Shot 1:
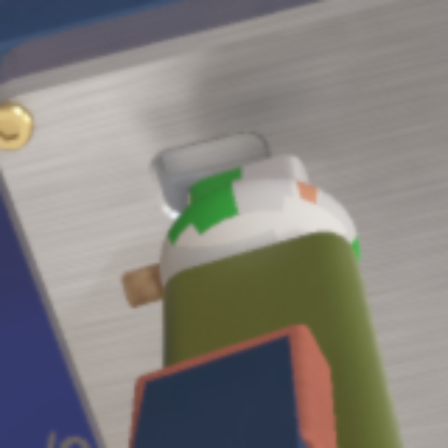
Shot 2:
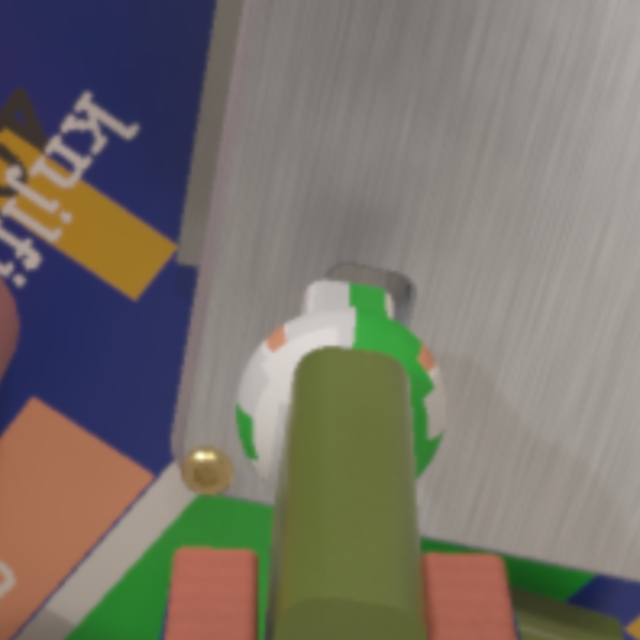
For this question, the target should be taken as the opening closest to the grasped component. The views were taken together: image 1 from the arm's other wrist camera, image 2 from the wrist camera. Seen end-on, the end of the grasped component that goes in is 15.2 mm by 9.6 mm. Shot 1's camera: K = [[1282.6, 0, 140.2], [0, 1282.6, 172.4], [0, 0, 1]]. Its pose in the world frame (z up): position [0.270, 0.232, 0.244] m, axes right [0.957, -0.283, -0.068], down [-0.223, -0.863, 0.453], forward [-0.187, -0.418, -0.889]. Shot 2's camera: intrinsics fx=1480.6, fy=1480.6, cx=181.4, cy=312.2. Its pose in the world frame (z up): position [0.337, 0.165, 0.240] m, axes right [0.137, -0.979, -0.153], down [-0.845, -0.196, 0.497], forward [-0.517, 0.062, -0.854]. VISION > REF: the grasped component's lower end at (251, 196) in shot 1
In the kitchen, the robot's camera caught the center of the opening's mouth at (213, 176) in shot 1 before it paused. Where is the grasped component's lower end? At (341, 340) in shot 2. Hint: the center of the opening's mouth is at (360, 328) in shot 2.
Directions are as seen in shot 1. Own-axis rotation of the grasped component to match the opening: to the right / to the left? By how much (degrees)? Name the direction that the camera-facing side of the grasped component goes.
right, 3°
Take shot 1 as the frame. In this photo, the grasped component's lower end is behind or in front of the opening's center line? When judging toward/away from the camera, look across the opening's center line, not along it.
in front
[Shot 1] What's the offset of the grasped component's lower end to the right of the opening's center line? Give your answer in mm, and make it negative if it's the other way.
5
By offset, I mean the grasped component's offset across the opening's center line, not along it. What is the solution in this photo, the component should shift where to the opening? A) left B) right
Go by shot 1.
A
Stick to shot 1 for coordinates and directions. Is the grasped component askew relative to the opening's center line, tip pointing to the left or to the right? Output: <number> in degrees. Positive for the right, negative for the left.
-3
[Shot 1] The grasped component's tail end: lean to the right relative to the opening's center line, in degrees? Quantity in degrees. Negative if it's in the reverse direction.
3
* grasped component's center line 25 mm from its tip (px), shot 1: (264, 309)
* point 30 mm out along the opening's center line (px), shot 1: (209, 291)
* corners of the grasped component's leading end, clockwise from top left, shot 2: (308, 277), (392, 288), (372, 400), (292, 390)
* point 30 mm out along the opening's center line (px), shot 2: (345, 475)
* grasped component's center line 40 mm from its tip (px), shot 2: (338, 565)
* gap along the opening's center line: 14 mm
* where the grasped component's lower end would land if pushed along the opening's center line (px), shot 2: (348, 282)
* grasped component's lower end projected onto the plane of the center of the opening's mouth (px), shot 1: (250, 150)
